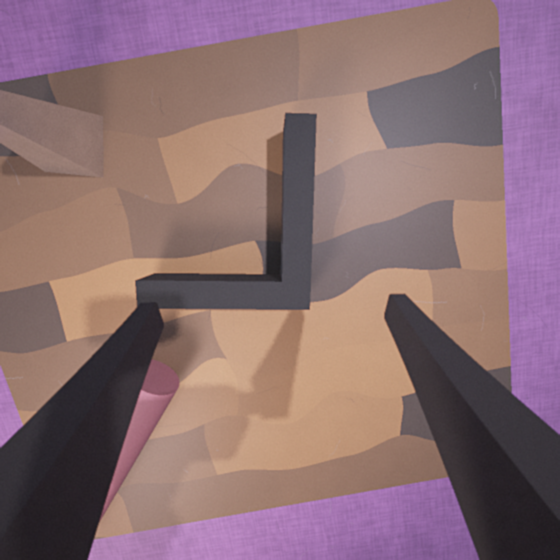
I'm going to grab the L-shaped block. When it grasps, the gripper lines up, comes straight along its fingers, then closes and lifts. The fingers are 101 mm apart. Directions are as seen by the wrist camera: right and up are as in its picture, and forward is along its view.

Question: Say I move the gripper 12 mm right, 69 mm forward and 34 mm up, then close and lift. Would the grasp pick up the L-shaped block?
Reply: Yes
